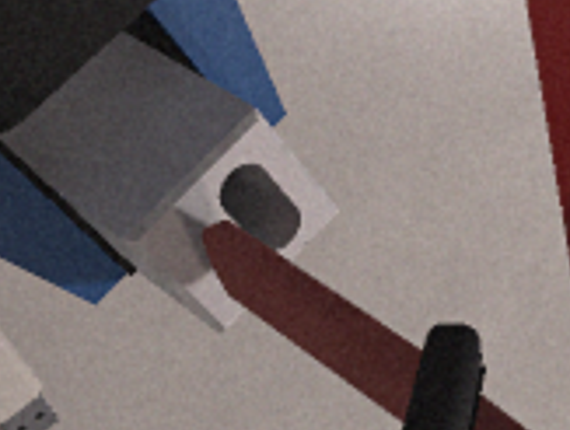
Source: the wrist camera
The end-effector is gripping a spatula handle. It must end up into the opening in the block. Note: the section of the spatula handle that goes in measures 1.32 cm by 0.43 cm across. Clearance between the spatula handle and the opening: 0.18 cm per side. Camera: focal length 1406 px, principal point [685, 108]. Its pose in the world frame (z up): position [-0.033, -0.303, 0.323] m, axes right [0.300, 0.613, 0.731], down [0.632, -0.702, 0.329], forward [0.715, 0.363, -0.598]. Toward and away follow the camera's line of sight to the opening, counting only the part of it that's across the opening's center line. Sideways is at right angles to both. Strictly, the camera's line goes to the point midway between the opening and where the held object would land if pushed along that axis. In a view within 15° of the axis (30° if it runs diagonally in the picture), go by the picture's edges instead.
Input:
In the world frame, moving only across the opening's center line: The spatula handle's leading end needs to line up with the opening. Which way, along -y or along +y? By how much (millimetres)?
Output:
8.5 mm +y
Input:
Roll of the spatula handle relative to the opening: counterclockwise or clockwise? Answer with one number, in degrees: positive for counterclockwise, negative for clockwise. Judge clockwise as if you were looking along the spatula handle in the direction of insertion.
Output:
-18
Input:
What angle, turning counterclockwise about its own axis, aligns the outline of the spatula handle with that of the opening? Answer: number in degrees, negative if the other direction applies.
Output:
18
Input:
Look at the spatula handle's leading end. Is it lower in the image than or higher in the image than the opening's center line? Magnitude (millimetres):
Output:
8.1 mm lower
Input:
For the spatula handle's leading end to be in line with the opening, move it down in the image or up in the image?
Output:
up
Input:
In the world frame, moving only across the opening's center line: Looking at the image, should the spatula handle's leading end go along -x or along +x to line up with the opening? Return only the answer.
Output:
+x
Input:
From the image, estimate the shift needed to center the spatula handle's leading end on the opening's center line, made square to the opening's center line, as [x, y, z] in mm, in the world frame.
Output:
[1.5, 8.5, -0.1]
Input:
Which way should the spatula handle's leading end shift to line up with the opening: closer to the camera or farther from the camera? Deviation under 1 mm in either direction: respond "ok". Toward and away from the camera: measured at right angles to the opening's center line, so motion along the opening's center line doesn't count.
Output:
farther
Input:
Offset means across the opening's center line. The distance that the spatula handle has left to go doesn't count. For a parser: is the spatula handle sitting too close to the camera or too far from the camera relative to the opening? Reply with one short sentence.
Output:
It is too close to the camera.
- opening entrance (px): [261, 208]
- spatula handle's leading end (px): [214, 248]
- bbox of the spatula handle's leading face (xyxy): [200, 225, 228, 271]
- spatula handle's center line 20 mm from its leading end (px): [297, 306]
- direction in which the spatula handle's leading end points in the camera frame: [-0.74, -0.32, 0.59]
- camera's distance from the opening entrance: 20.9 cm
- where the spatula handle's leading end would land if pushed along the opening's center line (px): [212, 246]
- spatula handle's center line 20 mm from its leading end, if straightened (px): [297, 306]
